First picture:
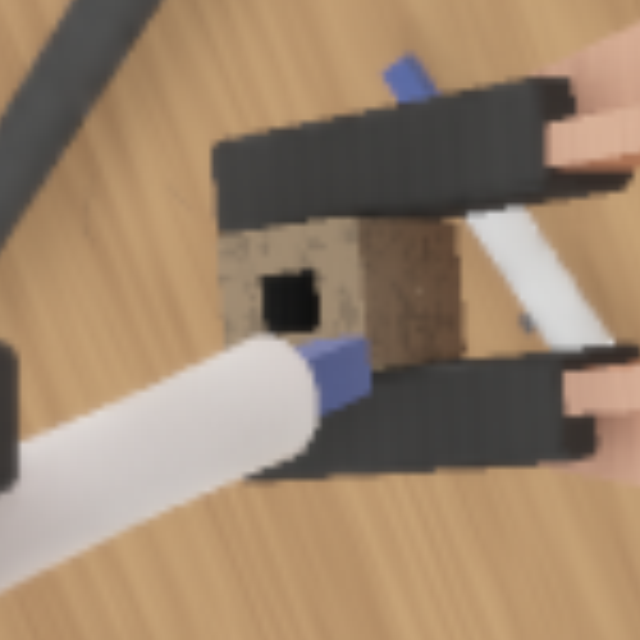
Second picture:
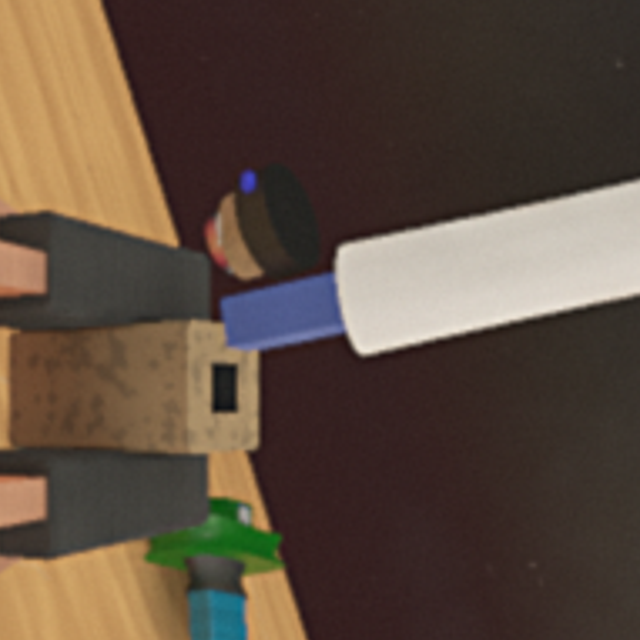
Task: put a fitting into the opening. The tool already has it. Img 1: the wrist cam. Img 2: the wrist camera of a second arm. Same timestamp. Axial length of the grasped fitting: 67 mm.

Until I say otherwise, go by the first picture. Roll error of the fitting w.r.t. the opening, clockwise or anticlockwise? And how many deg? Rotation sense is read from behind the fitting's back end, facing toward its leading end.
Can't tell exactly from this view: somewhere between 18 degrees clockwise and 13 degrees anticlockwise. A closer look or another angle would help.

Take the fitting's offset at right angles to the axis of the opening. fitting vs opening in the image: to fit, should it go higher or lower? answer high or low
high

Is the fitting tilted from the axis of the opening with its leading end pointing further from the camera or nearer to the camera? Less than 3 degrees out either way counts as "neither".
nearer

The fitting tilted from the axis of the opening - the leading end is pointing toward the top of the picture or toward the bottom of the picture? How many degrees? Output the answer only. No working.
up, 10 degrees

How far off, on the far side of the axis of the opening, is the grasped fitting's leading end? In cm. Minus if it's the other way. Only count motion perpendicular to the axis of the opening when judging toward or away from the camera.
-0.68

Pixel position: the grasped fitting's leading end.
[345, 364]

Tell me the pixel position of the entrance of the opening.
[290, 302]

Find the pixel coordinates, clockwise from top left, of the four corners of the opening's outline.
[260, 276], [316, 268], [321, 330], [265, 336]

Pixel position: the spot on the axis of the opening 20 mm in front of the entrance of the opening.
[183, 308]

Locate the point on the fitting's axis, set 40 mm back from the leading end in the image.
[52, 496]

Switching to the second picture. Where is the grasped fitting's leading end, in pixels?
[233, 326]

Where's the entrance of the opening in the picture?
[224, 387]

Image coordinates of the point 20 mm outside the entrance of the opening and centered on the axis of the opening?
[413, 385]

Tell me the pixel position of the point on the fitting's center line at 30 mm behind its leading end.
[577, 250]

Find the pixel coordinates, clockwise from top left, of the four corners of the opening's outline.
[210, 361], [238, 363], [238, 412], [210, 413]

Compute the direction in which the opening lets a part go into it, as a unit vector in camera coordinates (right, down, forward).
[-0.80, 0.00, 0.61]

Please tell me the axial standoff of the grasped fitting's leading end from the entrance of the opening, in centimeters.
0.53 cm

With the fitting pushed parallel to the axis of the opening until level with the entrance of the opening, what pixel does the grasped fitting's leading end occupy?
[186, 328]

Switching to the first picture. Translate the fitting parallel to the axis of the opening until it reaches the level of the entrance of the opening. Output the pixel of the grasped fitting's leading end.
[370, 361]

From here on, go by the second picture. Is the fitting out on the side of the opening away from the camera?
No

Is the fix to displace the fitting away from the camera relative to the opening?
Yes
